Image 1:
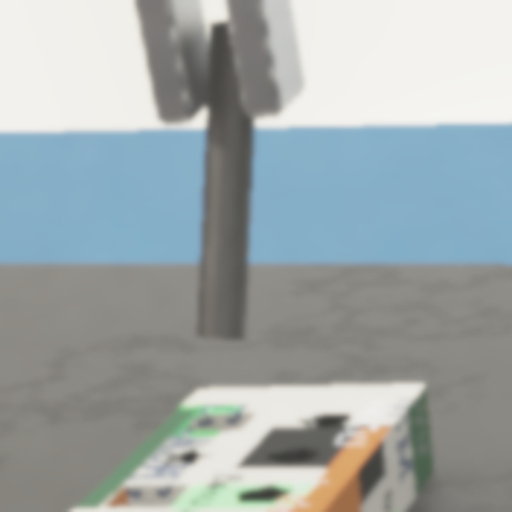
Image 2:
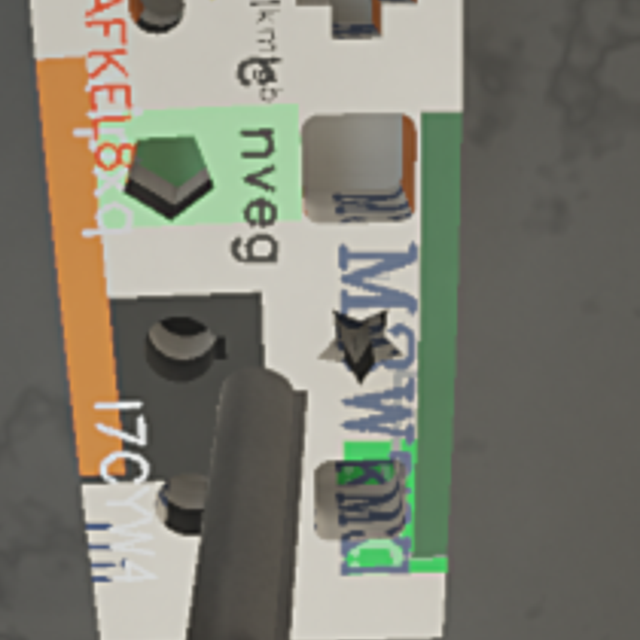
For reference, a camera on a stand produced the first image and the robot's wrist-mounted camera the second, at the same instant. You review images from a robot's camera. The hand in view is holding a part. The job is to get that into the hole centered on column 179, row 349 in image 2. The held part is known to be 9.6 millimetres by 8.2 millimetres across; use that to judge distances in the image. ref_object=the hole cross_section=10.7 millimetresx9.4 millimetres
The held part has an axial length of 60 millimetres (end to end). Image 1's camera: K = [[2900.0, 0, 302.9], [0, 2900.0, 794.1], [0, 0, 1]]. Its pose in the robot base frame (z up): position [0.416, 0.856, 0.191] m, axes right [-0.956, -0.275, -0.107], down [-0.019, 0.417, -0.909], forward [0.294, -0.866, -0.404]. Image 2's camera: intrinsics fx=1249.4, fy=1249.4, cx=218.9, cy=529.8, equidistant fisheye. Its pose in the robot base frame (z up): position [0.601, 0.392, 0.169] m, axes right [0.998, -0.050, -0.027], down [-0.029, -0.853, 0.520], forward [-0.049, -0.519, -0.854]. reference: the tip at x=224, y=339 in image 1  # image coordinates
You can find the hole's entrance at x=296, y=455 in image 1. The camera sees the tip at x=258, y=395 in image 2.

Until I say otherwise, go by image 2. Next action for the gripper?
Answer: Tilt the part's back end 3 degrees right and 16 degrees closer to the camera, pivoting on its tip. Turn it 3 degrees counterclockwise, as seen from its back end. Shift the part 9.7 mm left and 6.3 mm farther from the camera. Then guide it straight in.
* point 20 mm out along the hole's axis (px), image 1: x=285, y=358
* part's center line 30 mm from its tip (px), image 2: x=234, y=607
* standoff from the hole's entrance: 25.7 mm
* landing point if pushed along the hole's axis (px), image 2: x=258, y=310
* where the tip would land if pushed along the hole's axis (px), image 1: x=239, y=464
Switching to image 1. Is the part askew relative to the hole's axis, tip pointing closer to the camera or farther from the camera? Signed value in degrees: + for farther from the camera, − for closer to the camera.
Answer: -13
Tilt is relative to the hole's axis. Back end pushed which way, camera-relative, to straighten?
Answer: Toward the camera.
